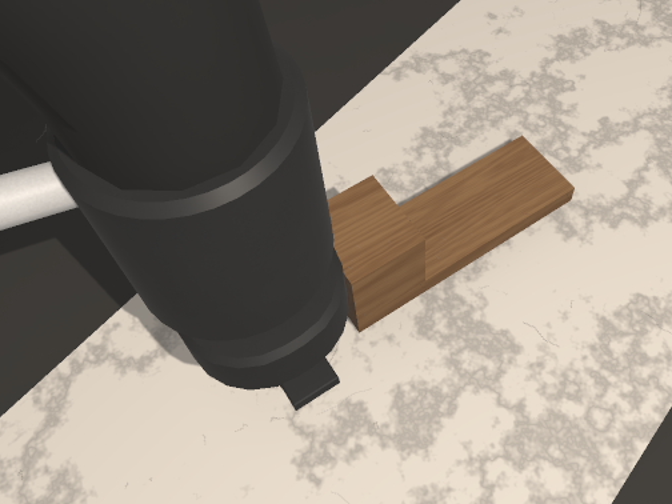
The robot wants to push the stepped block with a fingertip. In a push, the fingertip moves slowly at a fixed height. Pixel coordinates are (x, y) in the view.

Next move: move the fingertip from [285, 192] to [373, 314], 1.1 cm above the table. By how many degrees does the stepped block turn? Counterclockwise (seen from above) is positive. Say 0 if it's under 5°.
54
